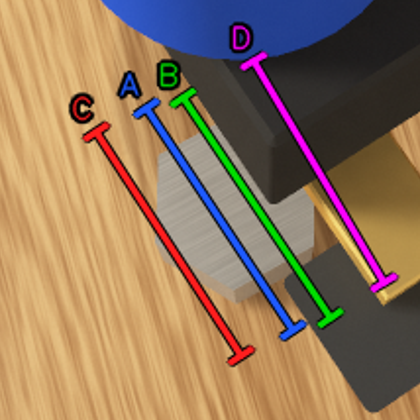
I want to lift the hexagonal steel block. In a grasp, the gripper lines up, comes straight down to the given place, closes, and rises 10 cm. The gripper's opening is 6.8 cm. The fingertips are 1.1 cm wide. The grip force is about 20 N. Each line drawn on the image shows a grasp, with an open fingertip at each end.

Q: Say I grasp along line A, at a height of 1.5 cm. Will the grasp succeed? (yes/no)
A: yes
